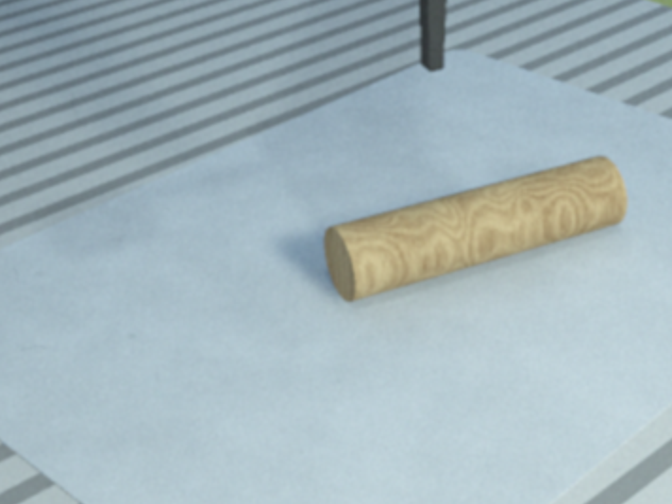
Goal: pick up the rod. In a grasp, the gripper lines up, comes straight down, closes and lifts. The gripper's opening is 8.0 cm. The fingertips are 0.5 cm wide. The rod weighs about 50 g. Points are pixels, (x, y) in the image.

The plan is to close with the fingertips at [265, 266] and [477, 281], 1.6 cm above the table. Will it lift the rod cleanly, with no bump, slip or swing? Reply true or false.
false
